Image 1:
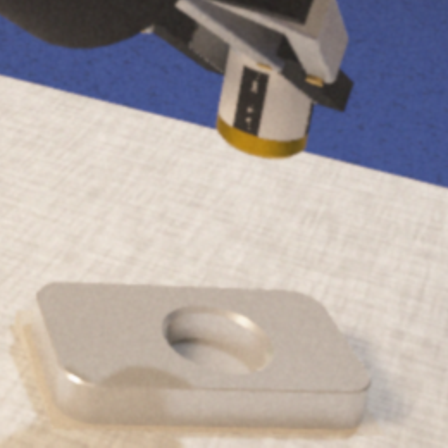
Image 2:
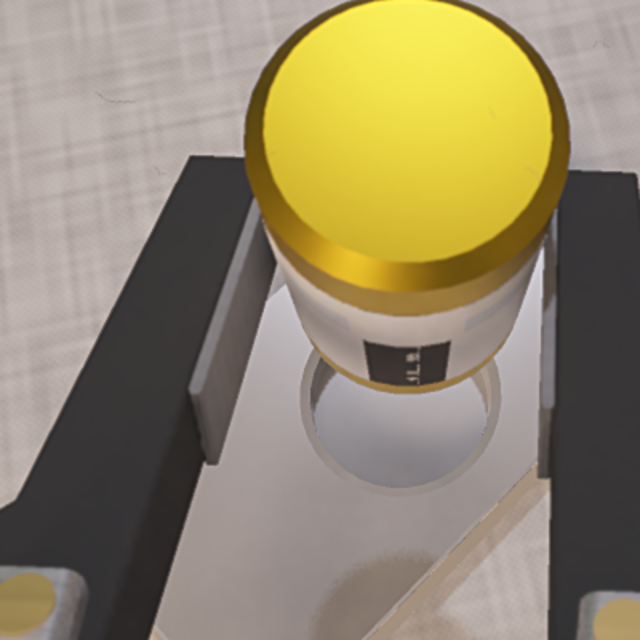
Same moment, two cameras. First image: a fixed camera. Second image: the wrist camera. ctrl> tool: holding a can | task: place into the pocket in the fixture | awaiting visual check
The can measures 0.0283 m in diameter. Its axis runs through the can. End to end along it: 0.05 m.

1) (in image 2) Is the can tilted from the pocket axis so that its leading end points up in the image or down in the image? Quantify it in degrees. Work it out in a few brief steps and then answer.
Leading end at (409, 285)
50 mm back along its center line: (409, 127)
If it were straight, that would be at (413, 127)
The difference has a component of 0.0 px down in the image
At about 10.78 px/mm, that's 0.0 / 10.78 = 0.0 mm
Its rear end leans asin(0.0 / 50) = 0° that way
=> 0°
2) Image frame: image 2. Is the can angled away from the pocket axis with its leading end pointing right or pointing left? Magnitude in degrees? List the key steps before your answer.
Leading end at (409, 285)
50 mm back along its center line: (409, 127)
If it were straight, that would be at (413, 127)
The difference has a component of 4.1 px left
At about 11.78 px/mm, that's 4.1 / 11.78 = 0.3 mm
Its rear end leans asin(0.3 / 50) = 0° that way
=> 0°
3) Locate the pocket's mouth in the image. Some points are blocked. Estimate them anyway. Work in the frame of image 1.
(217, 338)
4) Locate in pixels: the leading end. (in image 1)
(259, 140)
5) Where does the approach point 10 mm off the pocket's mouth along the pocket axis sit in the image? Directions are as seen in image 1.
(222, 311)
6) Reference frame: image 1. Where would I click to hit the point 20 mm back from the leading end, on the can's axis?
(270, 82)
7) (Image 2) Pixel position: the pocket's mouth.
(401, 394)
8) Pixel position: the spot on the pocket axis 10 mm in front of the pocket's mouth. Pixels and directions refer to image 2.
(401, 383)
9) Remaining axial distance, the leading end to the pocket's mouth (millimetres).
72.1 mm
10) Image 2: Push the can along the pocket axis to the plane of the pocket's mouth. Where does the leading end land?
(406, 391)
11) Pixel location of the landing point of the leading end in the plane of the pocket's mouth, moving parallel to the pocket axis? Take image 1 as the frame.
(220, 339)
